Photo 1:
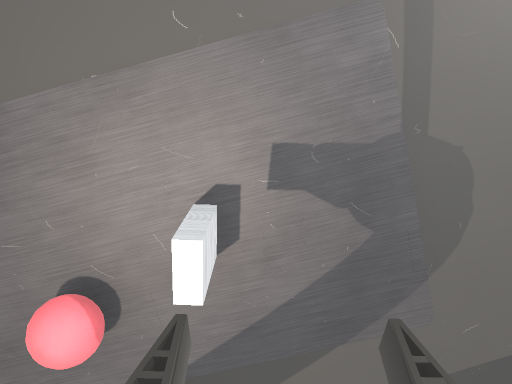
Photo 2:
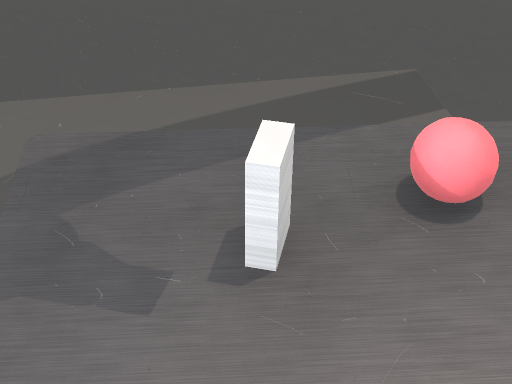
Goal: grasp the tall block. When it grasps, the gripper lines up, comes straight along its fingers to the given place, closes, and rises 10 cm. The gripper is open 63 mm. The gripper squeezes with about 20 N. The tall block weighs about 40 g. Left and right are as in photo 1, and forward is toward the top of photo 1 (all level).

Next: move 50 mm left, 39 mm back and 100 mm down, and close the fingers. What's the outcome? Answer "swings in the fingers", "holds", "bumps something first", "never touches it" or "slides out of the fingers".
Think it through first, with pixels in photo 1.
Open fingertips: [141, 285] and [243, 287]
Their height above the table: 47 mm
Way in: clear.
The fingers overlap it by 19 mm from their tips.
Width at the pads: 16 mm
Once gripped, the pads press on it head-on.
Weight: about 40 g
Center of mass: [197, 248]
The pads can hold that.
Answer: holds

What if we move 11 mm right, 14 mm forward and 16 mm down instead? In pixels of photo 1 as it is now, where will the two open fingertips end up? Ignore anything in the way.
[227, 268] and [404, 271]

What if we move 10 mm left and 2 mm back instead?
[159, 333] and [351, 337]

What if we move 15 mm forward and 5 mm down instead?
[190, 281] and [382, 285]

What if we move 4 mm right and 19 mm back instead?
[203, 378] and [390, 382]
